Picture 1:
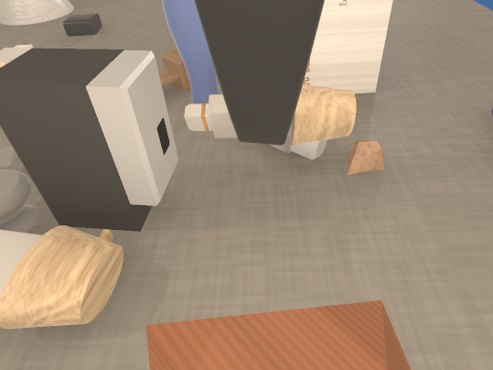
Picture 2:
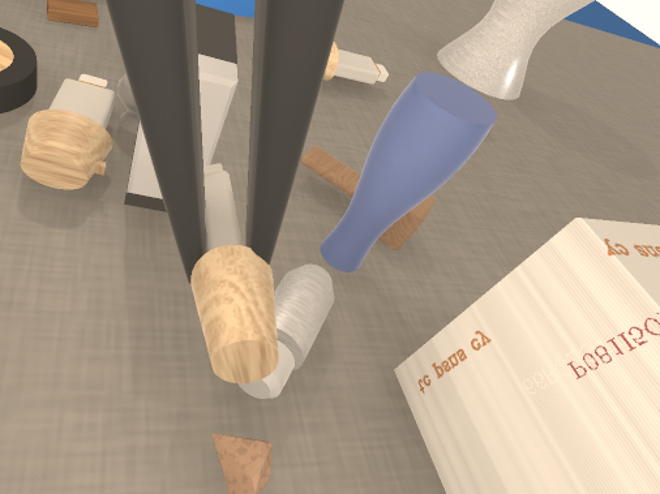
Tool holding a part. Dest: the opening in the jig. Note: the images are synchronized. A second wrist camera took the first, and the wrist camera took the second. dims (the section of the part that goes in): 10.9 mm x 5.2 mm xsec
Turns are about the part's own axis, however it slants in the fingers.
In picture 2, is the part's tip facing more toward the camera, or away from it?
Away
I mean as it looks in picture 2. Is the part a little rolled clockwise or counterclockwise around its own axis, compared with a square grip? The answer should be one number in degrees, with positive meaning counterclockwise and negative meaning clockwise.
7
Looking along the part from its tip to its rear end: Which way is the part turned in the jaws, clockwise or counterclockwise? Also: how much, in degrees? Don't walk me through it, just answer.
7 degrees clockwise
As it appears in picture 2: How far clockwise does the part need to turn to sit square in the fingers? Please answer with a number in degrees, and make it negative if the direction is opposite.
7
